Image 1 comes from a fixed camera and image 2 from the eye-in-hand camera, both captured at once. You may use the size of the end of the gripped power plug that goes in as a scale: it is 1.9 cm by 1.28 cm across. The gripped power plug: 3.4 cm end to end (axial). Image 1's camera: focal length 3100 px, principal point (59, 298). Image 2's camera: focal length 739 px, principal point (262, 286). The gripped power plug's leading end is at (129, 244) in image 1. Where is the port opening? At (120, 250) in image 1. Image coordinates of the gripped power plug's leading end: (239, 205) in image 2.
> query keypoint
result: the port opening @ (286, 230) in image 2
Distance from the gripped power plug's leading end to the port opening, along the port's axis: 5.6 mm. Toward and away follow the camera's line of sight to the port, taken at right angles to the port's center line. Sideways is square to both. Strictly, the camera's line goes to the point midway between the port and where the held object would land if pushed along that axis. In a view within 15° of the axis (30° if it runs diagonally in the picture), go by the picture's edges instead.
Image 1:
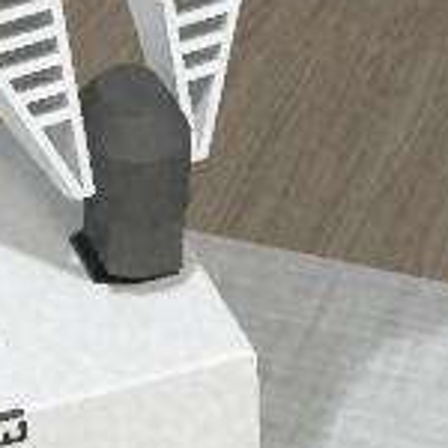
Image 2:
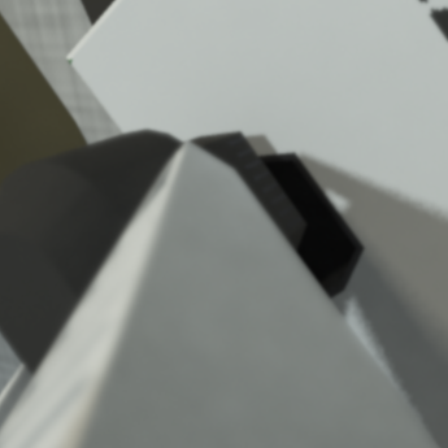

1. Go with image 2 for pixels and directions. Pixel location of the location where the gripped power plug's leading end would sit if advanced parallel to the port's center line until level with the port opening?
(258, 191)
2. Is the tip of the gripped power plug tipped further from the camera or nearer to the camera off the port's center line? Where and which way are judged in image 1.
further
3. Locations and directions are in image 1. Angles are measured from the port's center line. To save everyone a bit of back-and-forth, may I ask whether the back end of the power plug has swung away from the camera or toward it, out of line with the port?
Toward
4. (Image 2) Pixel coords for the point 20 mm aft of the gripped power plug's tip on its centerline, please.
(139, 259)
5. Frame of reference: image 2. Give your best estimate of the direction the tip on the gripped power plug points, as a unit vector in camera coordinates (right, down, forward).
[0.48, -0.36, 0.80]
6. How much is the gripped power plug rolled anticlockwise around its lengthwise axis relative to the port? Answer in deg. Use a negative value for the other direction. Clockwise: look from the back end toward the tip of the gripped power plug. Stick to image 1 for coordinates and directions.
1
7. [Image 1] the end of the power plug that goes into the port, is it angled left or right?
left
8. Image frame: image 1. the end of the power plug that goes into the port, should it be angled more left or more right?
right
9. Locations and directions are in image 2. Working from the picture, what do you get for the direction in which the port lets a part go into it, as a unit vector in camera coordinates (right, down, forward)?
[0.41, -0.41, 0.82]
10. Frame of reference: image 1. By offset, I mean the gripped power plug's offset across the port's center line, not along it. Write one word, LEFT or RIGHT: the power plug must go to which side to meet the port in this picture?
LEFT
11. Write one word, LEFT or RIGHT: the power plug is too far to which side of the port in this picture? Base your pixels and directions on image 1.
RIGHT
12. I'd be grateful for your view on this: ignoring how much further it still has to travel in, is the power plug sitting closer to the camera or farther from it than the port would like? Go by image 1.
closer
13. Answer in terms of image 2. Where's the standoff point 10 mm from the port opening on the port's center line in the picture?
(254, 259)
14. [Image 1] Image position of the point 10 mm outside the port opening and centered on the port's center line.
(117, 205)
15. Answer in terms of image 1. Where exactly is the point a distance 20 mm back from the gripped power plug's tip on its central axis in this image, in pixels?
(131, 156)
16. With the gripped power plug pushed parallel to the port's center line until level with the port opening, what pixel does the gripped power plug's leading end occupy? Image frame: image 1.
(131, 269)
